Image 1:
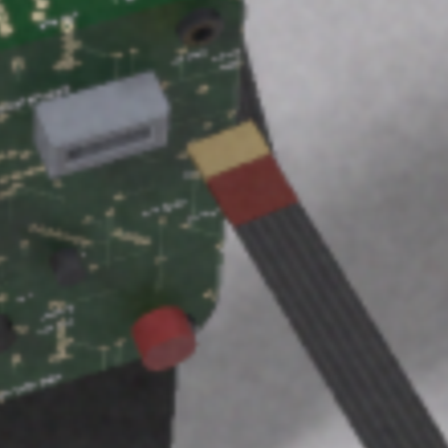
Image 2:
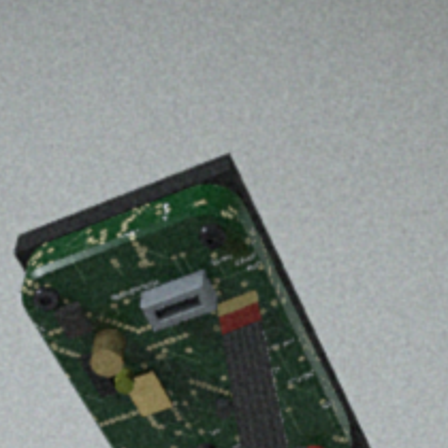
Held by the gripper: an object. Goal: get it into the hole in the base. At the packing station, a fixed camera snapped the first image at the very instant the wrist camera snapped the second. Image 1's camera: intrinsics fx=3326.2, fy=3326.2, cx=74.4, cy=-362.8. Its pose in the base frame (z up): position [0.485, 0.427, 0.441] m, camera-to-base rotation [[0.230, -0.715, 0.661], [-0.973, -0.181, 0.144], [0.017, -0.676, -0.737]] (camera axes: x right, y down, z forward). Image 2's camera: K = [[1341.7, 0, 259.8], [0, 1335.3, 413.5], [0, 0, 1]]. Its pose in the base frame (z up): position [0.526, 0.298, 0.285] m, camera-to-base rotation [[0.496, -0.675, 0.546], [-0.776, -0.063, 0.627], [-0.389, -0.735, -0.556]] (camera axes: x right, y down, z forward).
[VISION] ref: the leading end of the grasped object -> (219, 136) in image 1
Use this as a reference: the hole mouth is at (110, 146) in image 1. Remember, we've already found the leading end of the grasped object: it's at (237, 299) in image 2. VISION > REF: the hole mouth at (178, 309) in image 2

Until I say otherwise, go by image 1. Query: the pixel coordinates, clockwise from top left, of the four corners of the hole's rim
(69, 151), (152, 127), (151, 140), (69, 164)

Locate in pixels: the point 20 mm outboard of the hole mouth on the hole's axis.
(184, 317)

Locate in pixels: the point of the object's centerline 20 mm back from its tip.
(317, 298)

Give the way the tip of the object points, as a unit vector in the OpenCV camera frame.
[-0.43, -0.67, 0.60]

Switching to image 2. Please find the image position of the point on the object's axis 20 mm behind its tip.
(247, 360)

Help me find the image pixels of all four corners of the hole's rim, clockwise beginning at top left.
(154, 311), (197, 296), (202, 306), (159, 321)

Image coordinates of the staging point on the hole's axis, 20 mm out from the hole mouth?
(173, 373)

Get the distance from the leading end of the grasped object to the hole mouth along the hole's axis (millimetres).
1.4

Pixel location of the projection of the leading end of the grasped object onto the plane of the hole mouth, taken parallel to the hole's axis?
(237, 295)

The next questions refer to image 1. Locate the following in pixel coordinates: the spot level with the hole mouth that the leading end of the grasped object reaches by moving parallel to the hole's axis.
(213, 124)

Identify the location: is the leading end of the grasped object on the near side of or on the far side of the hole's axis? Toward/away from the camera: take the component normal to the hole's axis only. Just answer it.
far side

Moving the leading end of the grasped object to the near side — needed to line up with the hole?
yes

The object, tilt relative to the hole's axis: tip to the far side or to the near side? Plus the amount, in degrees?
2° to the near side

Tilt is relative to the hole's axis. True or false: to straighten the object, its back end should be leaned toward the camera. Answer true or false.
true

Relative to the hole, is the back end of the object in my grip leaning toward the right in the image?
Yes

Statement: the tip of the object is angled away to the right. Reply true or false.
false

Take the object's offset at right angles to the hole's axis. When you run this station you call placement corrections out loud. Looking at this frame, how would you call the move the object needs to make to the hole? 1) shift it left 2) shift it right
1
